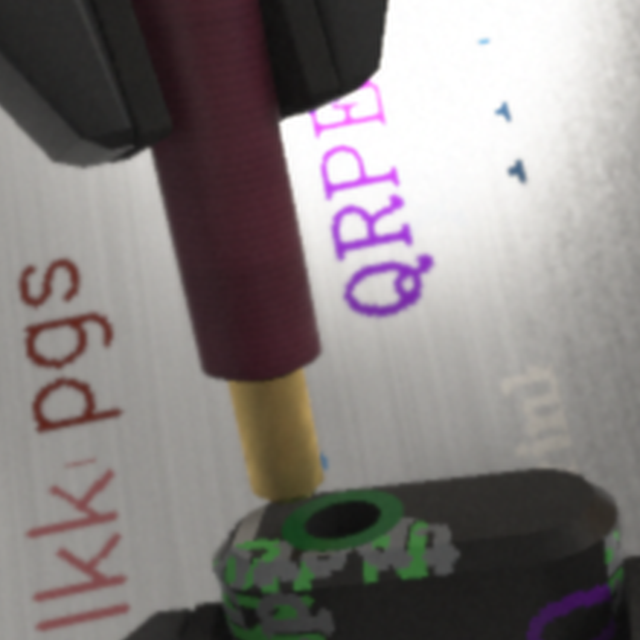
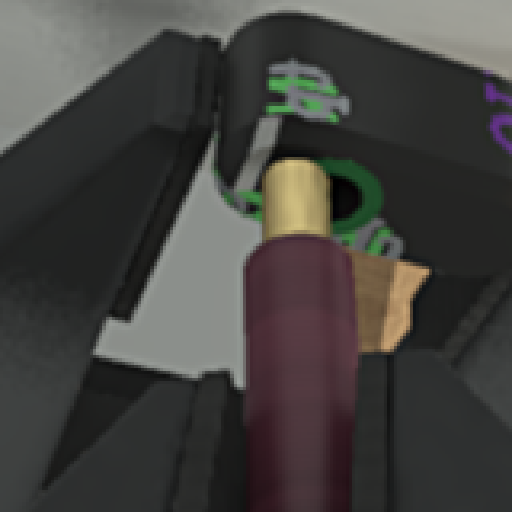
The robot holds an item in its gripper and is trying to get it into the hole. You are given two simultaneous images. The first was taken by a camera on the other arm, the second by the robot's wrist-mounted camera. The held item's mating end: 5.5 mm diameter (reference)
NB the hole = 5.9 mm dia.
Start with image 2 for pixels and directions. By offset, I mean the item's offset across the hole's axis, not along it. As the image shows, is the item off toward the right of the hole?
No
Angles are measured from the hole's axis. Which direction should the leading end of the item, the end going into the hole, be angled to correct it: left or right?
right
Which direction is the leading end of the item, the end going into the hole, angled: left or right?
left
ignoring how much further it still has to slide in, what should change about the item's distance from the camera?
make it farther
